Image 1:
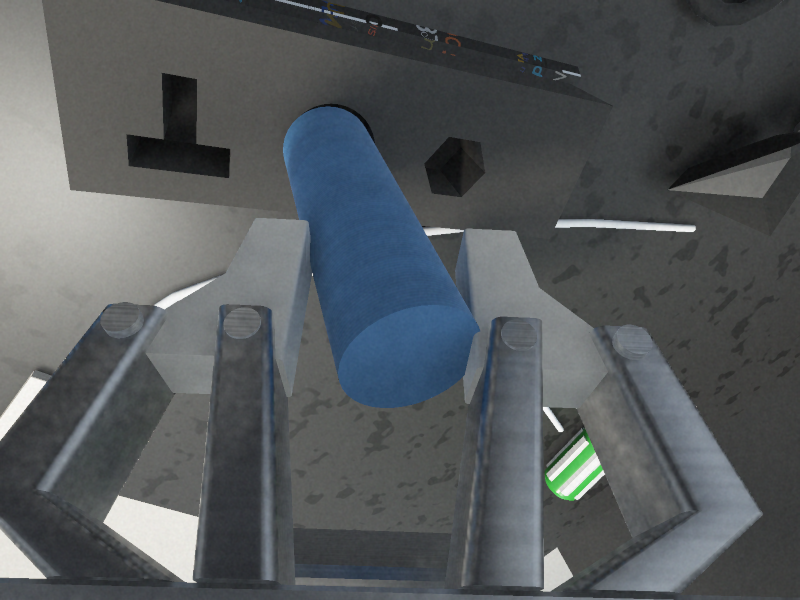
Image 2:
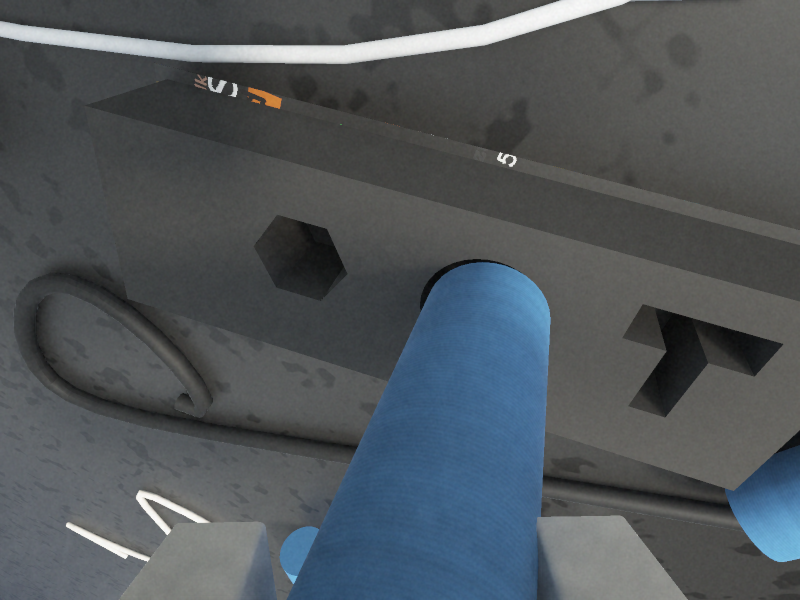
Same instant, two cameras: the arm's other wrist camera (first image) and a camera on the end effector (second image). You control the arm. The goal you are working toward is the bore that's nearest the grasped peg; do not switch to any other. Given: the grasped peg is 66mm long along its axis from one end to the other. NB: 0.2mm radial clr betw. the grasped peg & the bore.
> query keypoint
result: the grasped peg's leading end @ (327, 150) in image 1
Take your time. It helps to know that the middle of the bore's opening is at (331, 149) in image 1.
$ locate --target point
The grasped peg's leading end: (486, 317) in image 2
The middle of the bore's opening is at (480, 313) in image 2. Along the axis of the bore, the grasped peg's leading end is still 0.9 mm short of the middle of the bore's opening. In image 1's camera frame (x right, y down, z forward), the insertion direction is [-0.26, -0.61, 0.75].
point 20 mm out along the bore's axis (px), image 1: (346, 186)
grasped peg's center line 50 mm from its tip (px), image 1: (382, 286)
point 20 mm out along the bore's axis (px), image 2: (462, 399)
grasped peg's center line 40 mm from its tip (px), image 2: (431, 534)
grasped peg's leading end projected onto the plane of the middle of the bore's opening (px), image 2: (486, 314)
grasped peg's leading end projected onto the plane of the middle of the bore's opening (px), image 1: (327, 149)

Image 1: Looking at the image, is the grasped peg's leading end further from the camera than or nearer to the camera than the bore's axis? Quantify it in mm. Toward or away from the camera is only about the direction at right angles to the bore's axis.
0 mm

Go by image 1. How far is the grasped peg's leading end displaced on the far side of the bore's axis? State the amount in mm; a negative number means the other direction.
0

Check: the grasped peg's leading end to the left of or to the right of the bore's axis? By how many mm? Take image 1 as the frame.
left, 1 mm

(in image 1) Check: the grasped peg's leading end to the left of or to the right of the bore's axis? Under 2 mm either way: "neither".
neither

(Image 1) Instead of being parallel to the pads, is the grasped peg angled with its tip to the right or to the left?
left

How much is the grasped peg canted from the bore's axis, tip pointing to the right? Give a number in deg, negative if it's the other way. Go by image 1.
0

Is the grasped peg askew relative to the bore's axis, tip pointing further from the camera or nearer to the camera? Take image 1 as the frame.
nearer

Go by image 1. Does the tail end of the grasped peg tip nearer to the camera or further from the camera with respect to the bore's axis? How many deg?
further, 4 deg
